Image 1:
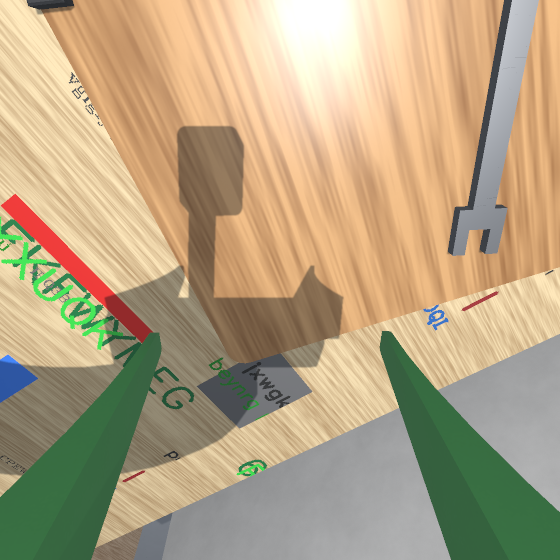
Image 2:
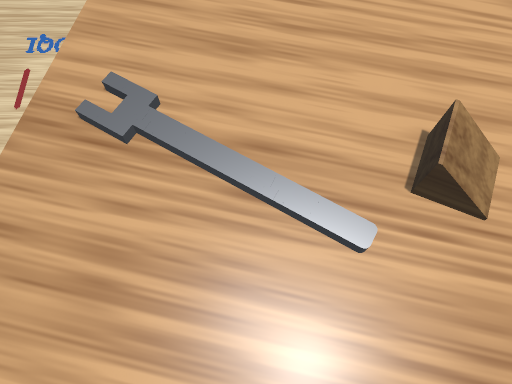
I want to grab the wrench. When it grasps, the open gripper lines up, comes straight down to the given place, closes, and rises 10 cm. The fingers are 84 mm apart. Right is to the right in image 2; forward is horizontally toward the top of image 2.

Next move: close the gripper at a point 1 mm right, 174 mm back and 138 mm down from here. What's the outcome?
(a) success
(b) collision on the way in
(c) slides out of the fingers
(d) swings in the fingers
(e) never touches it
a
